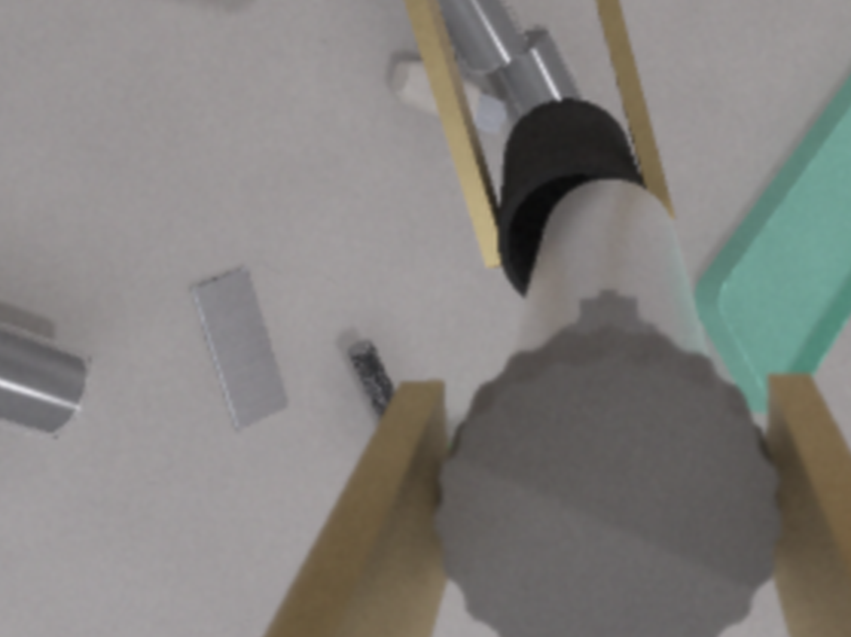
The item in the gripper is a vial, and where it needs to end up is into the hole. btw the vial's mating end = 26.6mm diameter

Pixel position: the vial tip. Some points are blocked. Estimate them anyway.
(609, 243)
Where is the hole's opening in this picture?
(578, 242)
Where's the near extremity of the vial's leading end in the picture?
(600, 186)
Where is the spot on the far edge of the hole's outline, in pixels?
(589, 307)
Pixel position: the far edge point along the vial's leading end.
(618, 300)
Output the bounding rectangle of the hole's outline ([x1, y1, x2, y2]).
[507, 174, 648, 307]
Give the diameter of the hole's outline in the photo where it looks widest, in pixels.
142
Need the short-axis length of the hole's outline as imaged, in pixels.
133
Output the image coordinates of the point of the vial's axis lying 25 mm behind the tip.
(609, 273)
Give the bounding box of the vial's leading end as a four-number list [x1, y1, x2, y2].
[550, 185, 668, 300]
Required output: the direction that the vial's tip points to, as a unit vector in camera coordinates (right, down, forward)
[0.00, -0.23, 0.97]
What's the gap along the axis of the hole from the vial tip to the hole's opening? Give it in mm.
2.3 mm
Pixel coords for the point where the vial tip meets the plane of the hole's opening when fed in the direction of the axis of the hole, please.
(609, 240)
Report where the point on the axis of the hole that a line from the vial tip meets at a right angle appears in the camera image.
(578, 246)
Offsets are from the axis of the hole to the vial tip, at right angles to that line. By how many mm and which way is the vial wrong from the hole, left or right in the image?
6.2 mm right
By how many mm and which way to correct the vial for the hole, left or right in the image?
6.2 mm left
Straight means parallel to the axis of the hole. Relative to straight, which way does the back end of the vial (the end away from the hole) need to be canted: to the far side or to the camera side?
Far side
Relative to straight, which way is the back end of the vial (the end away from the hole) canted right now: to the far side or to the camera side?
Camera side
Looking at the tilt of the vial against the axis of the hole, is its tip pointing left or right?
right
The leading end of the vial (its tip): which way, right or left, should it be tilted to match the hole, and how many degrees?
Left, 2.8°
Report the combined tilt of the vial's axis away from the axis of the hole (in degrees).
7.9
